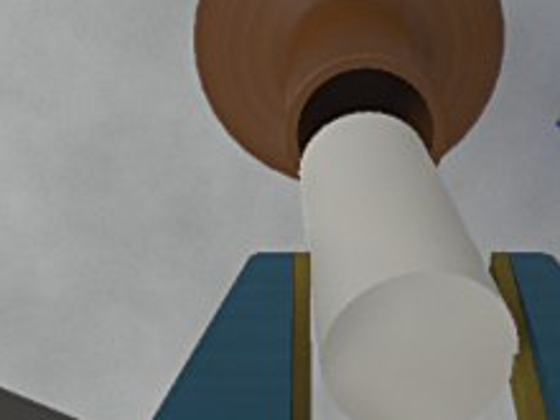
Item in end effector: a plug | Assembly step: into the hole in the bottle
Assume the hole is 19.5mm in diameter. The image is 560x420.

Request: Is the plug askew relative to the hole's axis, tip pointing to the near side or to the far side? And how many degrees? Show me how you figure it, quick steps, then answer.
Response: Tip at [364, 171]
30 mm back along its center line: [403, 301]
If it were straight, that would be at [379, 270]
The difference has a component of 35.8 px to the far side
At about 8.44 px/mm, that's 35.8 / 8.44 = 4.2 mm
Its rear end leans asin(4.2 / 30) = 8° that way, so its tip points to the near side
So: 8° to the near side

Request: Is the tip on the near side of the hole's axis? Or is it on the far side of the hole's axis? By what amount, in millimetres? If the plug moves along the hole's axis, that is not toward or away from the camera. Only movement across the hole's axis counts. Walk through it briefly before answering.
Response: Tip at [364, 171], hole at [365, 133]
Gap along the axis ≈ 7.9 mm
Pushed straight in, it lands at [361, 151]
Its miss has a component of 17.0 px to the far side
Scale that way ≈ 6.67 px/mm
Offset = 17.0 / 6.67 = 2.5 mm
So: 2.5 mm to the far side

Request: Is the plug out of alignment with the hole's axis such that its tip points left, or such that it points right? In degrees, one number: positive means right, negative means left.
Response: -4
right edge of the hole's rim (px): [433, 122]
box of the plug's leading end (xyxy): [299, 112, 427, 227]
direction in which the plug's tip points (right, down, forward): [-0.09, -0.37, 0.92]
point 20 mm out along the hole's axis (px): [374, 185]
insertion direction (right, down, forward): [0.00, -0.25, 0.97]
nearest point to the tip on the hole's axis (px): [368, 152]
